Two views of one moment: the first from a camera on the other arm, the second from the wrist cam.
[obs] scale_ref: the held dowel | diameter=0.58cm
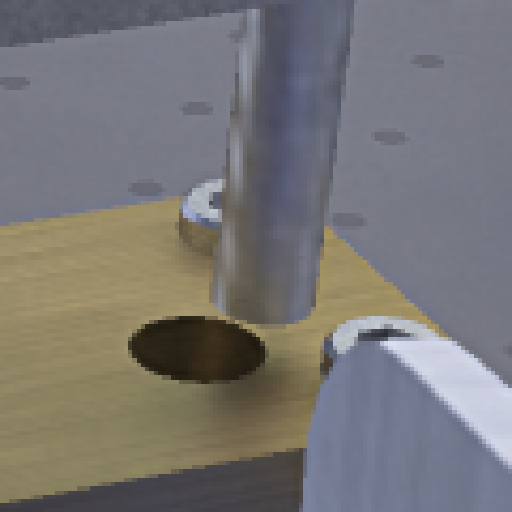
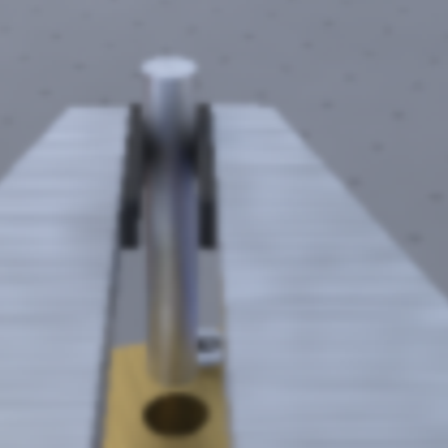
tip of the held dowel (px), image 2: (172, 372)
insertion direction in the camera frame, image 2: [0.05, 0.95, 0.30]
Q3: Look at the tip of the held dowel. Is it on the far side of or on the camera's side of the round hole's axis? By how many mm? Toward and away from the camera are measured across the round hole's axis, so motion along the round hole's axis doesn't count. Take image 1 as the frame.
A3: far side, 1.1 mm
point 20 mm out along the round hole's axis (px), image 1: (217, 27)
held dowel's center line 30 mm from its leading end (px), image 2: (170, 131)
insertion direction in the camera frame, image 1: [0.05, 0.88, 0.46]
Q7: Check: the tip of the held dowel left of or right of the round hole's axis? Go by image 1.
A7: right
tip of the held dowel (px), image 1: (262, 299)
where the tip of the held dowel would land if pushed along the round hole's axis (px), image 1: (259, 344)
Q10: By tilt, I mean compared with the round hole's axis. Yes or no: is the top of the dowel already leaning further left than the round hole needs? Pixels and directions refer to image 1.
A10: no
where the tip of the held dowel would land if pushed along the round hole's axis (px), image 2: (173, 393)
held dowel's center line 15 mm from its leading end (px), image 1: (291, 62)
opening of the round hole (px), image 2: (175, 414)
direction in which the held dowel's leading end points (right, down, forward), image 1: [0.02, 0.87, 0.50]
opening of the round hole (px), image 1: (197, 348)
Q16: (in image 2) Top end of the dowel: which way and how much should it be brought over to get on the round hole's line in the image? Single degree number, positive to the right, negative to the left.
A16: -2°
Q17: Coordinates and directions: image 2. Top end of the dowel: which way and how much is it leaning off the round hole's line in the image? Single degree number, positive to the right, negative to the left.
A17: 2°
